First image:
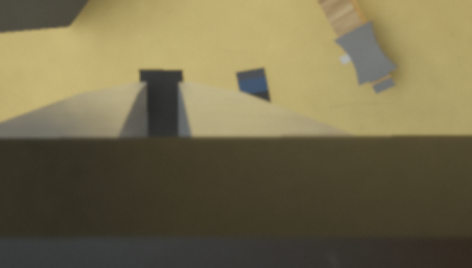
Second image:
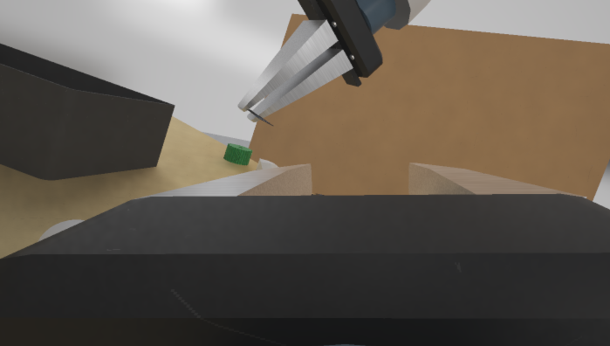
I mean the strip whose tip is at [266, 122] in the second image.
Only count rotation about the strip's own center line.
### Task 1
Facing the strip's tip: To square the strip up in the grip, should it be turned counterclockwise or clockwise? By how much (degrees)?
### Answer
Clockwise, 20°

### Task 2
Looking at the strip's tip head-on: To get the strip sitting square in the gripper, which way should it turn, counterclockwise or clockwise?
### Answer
Clockwise

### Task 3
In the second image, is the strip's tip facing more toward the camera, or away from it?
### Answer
Toward

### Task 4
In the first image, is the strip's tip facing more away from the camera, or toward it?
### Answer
Away
